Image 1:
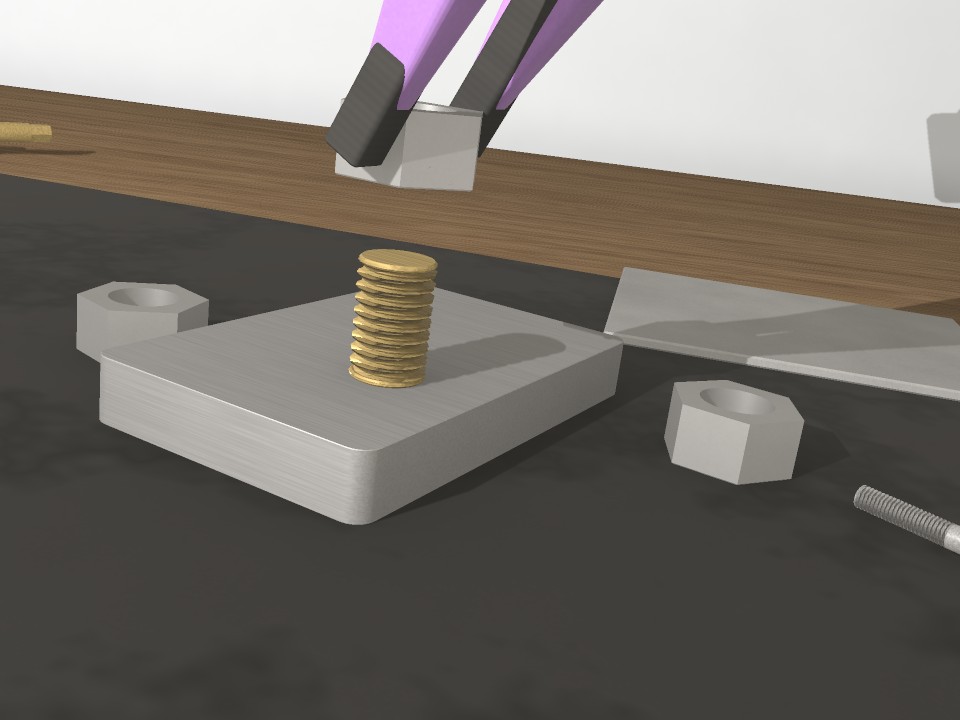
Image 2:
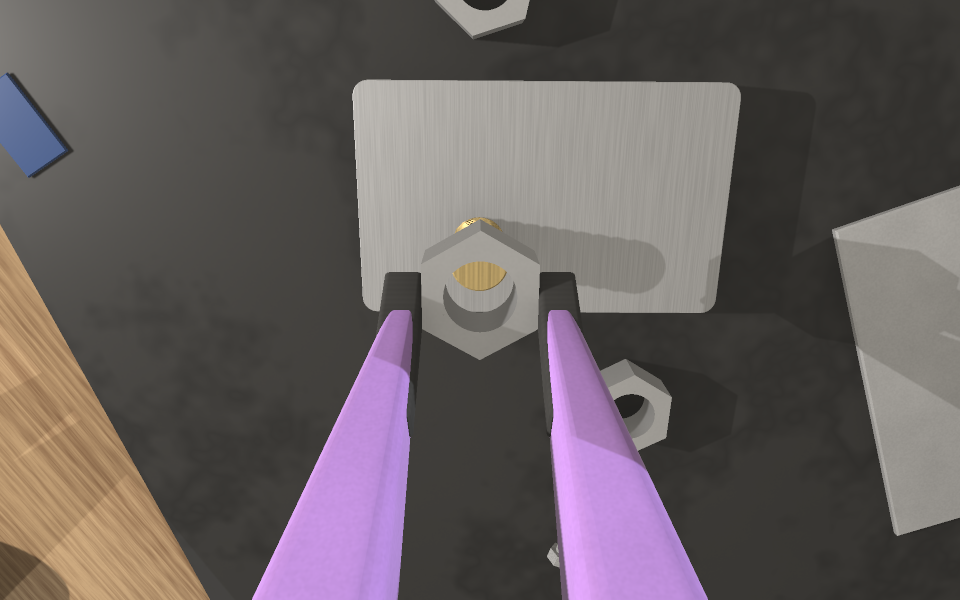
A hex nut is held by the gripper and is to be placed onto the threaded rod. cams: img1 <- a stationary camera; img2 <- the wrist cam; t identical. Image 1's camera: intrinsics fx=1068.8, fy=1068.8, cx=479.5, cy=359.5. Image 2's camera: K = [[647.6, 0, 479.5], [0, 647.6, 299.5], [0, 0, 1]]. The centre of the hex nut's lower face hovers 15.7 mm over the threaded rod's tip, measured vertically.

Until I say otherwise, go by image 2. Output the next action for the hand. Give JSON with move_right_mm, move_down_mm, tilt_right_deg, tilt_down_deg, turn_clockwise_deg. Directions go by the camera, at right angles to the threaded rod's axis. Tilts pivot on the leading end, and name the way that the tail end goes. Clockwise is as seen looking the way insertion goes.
{"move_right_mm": 0.0, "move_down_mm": 0.0, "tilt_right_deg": 0, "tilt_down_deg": 0, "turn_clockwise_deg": 0}
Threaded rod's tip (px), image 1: x=398, y=257
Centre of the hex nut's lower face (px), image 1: x=407, y=177
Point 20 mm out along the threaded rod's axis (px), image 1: x=409, y=155
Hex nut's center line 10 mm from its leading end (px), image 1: x=412, y=125
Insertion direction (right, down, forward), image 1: [-0.12, 0.95, 0.29]
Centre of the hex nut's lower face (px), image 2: x=479, y=280
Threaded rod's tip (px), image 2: x=479, y=263
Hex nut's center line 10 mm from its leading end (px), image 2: x=480, y=292
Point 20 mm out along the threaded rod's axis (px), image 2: x=479, y=285
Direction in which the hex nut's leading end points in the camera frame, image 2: [-0.01, -0.31, 0.95]
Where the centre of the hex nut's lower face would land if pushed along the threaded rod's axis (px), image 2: x=479, y=263
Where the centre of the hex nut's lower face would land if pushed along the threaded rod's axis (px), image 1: x=398, y=257
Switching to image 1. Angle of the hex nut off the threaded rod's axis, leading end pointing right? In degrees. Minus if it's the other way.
0
